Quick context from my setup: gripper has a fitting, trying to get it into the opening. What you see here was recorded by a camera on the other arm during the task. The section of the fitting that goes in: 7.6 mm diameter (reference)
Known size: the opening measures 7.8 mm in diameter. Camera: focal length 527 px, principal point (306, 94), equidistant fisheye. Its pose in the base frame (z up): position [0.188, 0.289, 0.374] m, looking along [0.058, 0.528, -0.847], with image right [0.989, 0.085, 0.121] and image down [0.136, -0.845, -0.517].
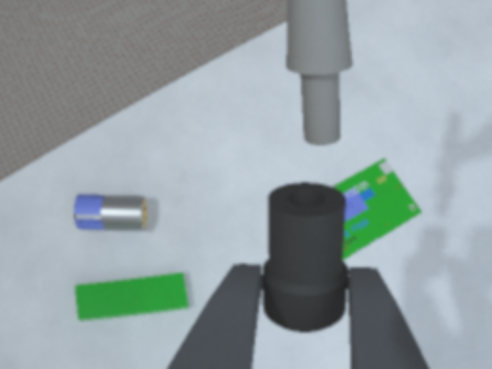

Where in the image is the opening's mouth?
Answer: (306, 198)

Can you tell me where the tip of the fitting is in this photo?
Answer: (322, 138)

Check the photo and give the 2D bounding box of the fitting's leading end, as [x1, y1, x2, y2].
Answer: [303, 131, 341, 146]

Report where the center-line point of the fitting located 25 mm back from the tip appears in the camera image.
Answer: (317, 15)

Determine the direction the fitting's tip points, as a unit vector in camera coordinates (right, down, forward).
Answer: [0.05, 0.95, 0.32]

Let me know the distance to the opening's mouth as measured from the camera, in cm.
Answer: 10.9 cm

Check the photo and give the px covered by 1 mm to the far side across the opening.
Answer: 2.1

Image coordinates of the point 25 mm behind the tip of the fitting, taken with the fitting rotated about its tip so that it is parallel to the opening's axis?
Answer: (325, 14)

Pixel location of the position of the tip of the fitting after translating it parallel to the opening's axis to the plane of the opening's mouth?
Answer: (320, 192)

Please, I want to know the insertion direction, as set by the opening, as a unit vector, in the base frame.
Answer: [0.13, -0.68, -0.72]

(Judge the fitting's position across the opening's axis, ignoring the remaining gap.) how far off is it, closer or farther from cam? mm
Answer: farther, 3 mm

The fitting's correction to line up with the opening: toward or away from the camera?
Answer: Toward

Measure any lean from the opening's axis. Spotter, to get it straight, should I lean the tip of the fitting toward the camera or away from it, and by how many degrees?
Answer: Toward the camera, 4°

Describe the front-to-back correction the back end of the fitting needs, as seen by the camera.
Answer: Leaning away from the camera

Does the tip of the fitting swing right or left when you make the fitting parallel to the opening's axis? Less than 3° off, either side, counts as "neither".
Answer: left

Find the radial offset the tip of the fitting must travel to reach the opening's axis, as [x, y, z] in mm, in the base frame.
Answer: [-3.0, -2.2, 1.6]
